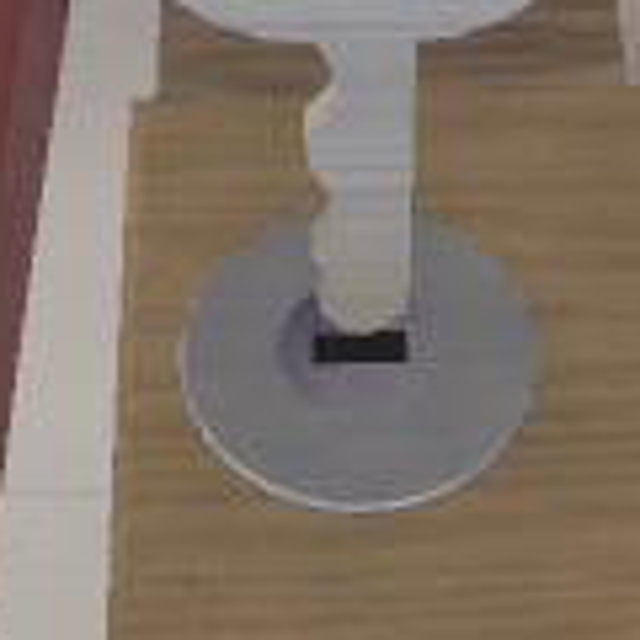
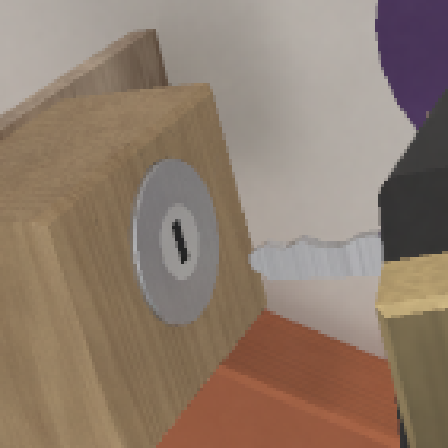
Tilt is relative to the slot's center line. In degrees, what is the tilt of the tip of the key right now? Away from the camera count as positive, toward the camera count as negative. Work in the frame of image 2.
-2°
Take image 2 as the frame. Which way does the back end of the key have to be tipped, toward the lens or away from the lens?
Toward the lens
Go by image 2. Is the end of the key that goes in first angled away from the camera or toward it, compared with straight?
toward
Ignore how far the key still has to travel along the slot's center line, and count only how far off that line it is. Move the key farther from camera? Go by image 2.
Yes
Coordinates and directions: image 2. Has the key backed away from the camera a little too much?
No
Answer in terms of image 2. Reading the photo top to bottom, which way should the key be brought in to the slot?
Toward the top
